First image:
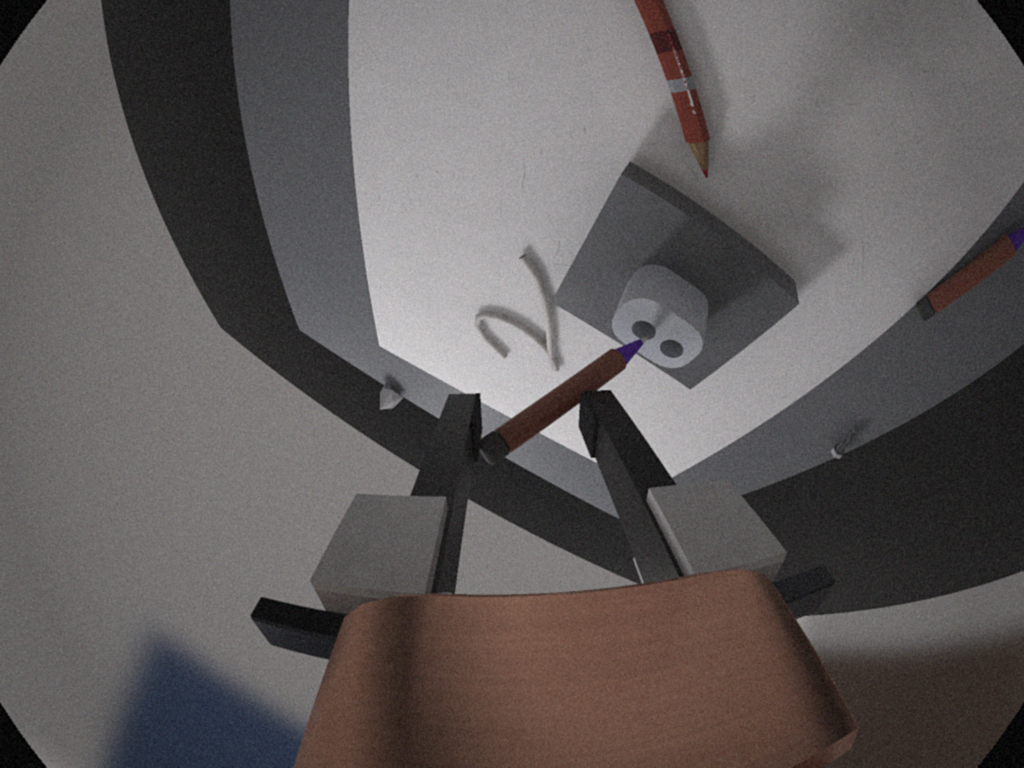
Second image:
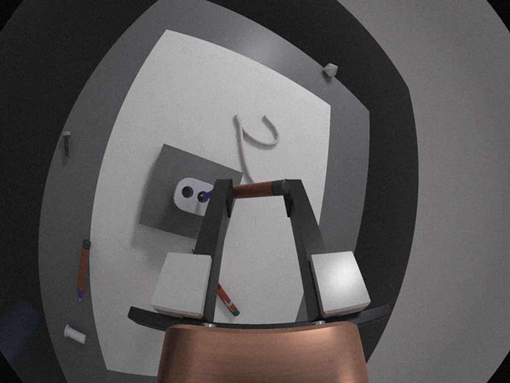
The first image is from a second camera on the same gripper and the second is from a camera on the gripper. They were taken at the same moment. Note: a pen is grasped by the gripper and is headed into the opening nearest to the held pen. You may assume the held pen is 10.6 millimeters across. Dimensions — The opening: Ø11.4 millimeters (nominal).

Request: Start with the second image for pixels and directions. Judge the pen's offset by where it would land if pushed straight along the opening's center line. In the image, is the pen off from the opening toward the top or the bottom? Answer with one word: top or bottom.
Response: top
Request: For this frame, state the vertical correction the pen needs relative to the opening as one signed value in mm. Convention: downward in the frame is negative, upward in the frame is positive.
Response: -1 mm
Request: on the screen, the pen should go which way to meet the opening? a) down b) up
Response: a
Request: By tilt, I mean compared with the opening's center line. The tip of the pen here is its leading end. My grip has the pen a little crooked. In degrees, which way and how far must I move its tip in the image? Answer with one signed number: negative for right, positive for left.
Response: -28°
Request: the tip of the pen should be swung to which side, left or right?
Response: right
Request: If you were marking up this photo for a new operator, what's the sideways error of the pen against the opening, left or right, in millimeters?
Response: Left, 3 mm
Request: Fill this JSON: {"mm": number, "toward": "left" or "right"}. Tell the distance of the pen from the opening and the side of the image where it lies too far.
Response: {"mm": 3, "toward": "left"}
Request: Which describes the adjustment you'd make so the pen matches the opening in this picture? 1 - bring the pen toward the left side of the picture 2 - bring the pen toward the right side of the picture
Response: 2
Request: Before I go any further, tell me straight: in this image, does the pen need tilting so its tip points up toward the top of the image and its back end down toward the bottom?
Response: Yes
